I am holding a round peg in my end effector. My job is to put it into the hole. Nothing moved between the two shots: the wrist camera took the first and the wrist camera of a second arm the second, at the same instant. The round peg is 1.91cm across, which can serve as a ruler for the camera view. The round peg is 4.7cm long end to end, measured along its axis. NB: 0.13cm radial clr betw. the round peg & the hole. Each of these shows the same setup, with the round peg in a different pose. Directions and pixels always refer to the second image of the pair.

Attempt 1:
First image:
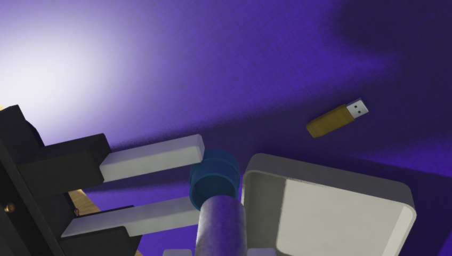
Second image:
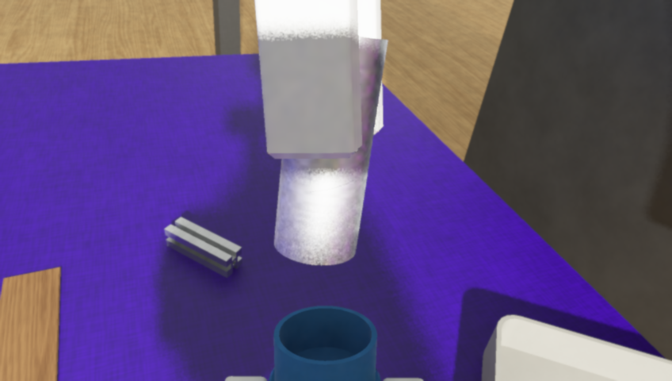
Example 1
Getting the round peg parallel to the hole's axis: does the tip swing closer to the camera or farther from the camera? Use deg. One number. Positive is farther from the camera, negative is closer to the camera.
-3

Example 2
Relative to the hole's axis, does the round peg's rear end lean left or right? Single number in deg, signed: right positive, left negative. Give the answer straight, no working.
6

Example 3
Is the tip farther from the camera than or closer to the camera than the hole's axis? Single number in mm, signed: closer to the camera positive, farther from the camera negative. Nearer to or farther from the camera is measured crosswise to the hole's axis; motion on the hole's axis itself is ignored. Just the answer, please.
-5.4

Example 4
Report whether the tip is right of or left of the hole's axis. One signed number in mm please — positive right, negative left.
-2.6

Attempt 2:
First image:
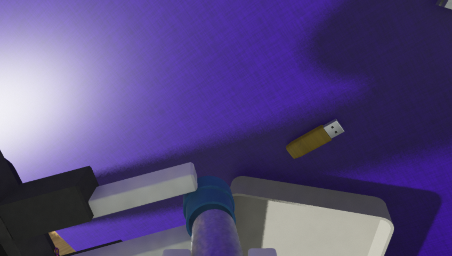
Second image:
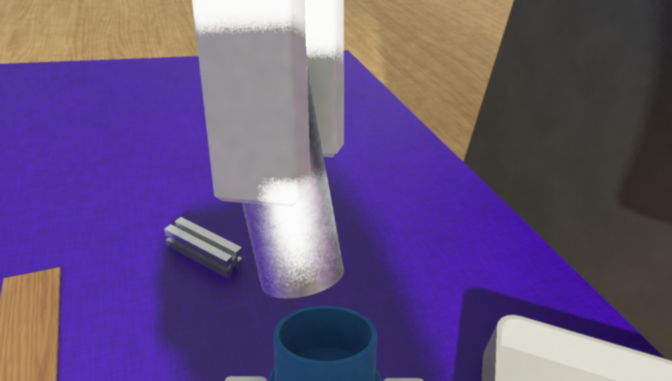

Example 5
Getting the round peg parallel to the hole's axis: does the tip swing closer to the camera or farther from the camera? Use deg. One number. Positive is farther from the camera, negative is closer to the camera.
1

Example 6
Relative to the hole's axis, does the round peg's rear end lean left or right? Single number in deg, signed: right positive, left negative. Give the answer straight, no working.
-11

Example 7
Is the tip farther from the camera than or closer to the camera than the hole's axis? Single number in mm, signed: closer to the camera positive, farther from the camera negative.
-1.8

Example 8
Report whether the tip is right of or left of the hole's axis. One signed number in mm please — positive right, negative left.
-5.3

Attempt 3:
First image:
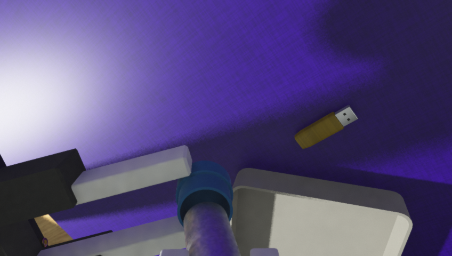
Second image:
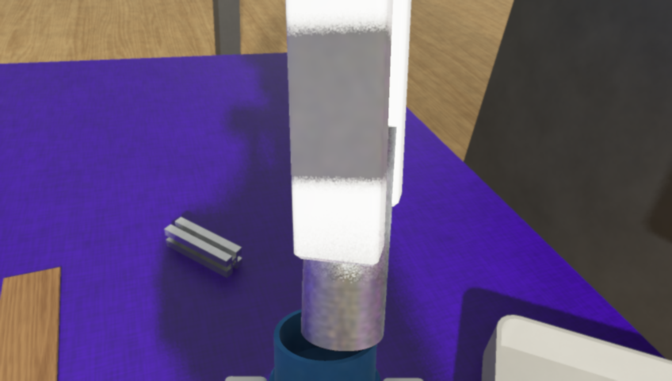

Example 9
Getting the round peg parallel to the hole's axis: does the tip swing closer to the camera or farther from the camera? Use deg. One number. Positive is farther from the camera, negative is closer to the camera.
6

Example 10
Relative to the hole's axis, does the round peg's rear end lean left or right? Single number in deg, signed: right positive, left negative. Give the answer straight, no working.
2

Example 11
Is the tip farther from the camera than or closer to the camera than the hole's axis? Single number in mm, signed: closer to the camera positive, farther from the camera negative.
0.8

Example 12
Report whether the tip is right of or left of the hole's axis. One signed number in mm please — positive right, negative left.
3.9
